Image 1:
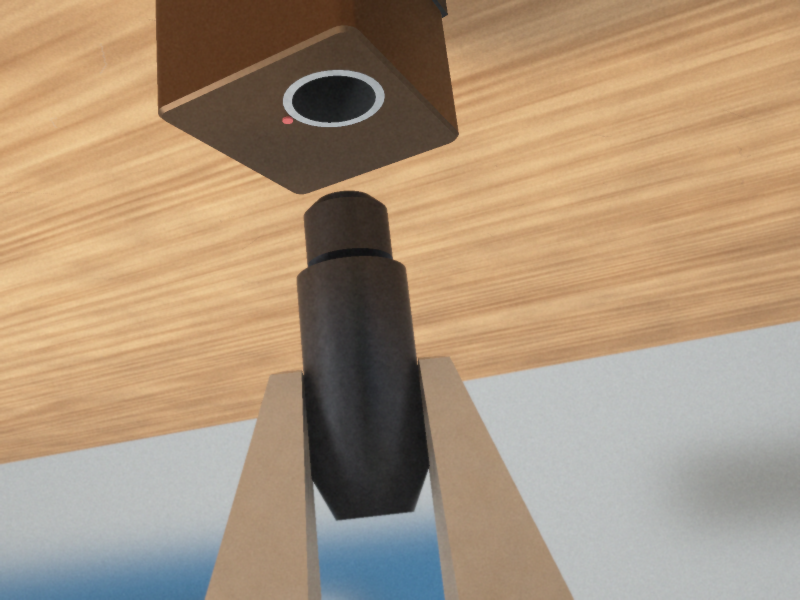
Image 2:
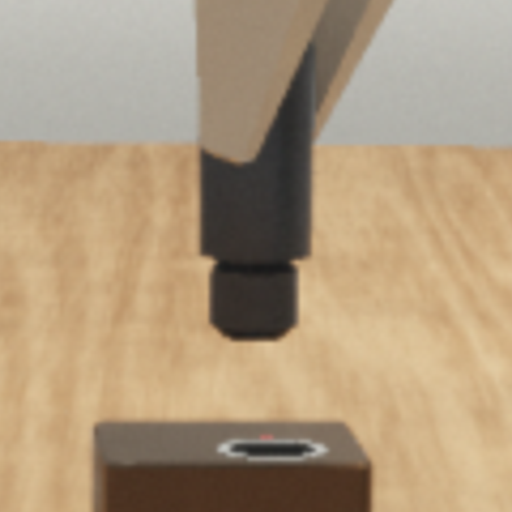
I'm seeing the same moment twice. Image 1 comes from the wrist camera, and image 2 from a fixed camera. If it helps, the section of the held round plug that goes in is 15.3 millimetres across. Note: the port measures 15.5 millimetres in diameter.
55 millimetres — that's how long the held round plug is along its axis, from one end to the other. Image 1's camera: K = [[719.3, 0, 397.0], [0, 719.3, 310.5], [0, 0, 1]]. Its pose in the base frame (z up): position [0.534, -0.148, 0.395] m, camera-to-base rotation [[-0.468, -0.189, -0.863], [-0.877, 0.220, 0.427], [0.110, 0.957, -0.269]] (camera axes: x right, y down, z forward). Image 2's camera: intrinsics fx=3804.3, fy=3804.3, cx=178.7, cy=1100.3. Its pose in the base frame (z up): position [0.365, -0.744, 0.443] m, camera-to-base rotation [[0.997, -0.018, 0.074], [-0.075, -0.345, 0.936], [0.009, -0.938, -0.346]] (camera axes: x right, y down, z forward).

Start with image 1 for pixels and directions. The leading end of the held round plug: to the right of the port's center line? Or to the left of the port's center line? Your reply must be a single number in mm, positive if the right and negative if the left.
0.1

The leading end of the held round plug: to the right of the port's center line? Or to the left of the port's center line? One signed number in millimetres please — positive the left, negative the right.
-0.1

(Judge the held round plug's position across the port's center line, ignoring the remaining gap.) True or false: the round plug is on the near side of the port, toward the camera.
False

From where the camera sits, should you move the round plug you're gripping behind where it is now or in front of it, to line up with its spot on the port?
In front

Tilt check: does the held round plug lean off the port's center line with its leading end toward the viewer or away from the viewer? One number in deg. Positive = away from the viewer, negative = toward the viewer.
0
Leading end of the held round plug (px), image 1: [344, 203]
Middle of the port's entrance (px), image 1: [334, 100]
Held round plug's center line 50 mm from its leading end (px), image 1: [372, 483]
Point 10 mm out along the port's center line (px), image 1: [338, 148]
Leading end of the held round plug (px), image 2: [253, 337]
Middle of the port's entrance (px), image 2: [272, 449]
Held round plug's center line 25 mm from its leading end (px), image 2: [255, 188]
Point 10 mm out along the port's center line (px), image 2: [273, 391]
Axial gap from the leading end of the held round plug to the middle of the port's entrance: 19.0 mm
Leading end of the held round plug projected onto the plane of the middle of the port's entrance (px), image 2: [251, 447]
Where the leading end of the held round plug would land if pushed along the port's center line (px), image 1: [335, 111]

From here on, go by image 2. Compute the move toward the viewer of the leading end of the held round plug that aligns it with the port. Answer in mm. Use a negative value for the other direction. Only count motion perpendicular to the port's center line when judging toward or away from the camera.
1.5

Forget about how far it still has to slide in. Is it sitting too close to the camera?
No
